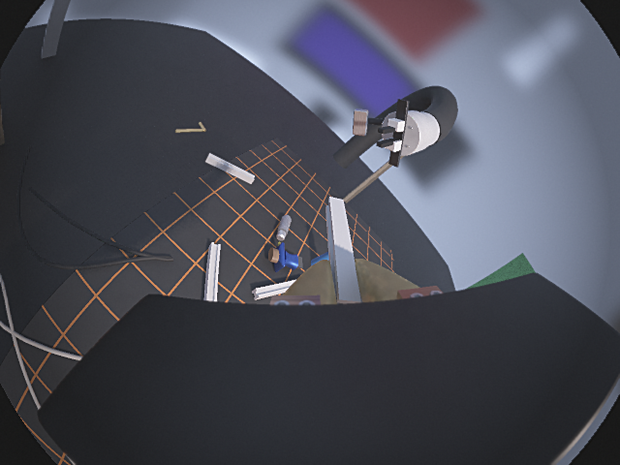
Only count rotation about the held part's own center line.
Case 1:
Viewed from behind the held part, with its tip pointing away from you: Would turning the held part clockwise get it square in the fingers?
No

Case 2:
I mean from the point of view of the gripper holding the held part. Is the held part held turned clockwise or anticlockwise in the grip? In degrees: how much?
16° clockwise
